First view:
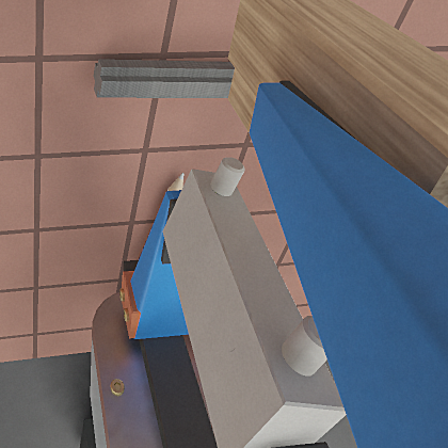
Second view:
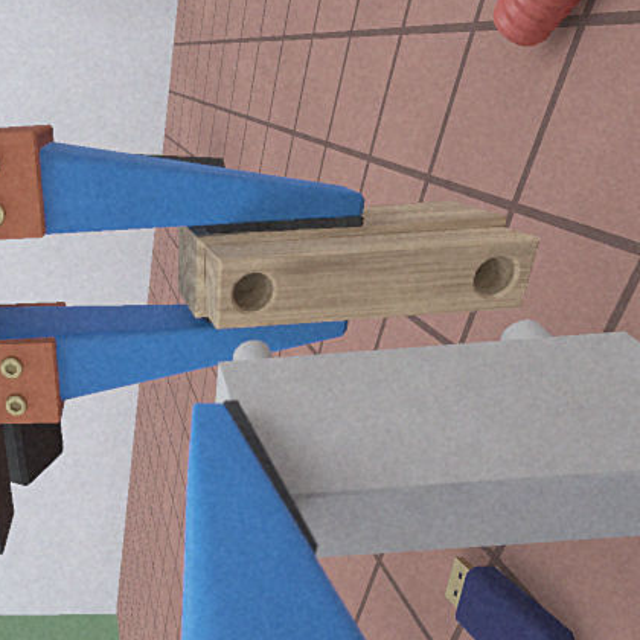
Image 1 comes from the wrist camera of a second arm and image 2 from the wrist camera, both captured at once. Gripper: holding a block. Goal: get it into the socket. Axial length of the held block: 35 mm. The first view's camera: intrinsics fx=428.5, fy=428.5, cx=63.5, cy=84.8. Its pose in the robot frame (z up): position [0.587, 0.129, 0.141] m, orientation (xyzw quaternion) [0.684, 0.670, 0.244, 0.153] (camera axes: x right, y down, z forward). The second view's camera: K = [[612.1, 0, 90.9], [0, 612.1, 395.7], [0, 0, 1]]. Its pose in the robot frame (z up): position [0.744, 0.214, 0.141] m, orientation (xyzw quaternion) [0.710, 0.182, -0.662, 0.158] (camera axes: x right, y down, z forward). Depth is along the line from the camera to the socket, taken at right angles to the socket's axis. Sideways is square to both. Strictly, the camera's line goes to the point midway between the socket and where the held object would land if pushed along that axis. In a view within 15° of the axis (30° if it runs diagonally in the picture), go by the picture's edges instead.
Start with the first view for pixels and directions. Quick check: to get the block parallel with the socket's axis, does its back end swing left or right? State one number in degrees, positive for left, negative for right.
-9
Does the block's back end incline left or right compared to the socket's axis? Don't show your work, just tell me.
left
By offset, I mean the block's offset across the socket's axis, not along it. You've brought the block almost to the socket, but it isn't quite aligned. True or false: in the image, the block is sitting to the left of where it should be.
True
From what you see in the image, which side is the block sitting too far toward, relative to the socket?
The left
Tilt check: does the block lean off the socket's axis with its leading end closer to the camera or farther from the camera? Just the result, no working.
farther
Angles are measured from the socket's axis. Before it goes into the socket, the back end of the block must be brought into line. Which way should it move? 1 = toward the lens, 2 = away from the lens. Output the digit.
2
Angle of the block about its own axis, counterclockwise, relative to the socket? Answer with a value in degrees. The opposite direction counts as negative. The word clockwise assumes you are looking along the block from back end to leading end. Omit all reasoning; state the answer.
1
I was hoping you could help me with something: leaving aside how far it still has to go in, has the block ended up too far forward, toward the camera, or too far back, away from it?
forward
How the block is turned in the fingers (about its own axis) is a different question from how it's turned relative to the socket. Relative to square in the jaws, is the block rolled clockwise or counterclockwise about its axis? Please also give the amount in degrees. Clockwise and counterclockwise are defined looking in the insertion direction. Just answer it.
4° counterclockwise
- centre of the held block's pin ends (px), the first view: (269, 229)
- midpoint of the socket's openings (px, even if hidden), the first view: (305, 175)
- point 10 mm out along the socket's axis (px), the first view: (292, 210)
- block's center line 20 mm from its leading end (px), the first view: (231, 289)
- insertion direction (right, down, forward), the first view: [-0.02, -0.85, -0.53]
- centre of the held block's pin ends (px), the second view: (383, 343)
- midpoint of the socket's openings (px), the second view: (375, 285)
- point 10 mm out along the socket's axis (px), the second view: (405, 302)
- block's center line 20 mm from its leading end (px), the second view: (444, 428)
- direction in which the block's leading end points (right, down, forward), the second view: [-0.03, -0.62, 0.78]
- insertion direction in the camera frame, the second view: [-0.05, -0.44, 0.90]
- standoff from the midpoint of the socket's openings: 12 mm
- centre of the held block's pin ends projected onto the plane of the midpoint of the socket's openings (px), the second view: (351, 319)
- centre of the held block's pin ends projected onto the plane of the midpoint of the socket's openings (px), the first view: (283, 189)
